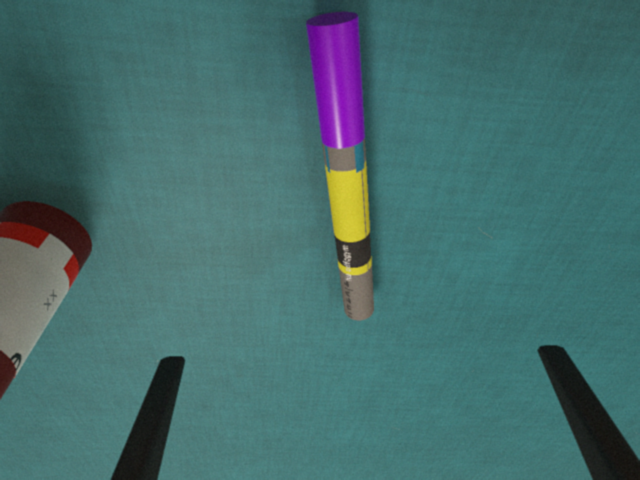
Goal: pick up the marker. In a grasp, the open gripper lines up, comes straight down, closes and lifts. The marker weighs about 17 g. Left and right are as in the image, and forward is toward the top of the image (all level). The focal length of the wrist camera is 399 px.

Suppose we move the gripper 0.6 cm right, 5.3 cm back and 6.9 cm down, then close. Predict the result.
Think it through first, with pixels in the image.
Open fingertips: [251, 298] and [456, 292]
Their height above the table: 0.7 cm
Way in: clear.
The fingers overlap it by 0.9 cm from their tips.
Width at the pads: 1.5 cm
Once gripped, the pads press on it head-on.
Weight: about 17 g
Center of mass: [349, 201], 6.0 cm horizontally from the middle of where it's gripped
The pads can hold that.
Answer: It's held firmly, and lifts cleanly.

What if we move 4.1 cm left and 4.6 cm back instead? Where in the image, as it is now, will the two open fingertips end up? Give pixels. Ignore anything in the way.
[102, 428] and [384, 420]

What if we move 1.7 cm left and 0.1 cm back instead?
[130, 361] and [481, 351]

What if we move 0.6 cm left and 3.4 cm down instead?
[191, 277] and [481, 267]

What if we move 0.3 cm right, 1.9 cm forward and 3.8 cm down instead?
[206, 231] and [518, 221]

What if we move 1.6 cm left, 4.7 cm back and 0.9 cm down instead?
[176, 404] and [446, 397]

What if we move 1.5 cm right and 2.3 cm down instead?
[243, 299] and [551, 289]

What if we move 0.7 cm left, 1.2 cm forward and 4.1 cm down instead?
[186, 241] and [482, 231]
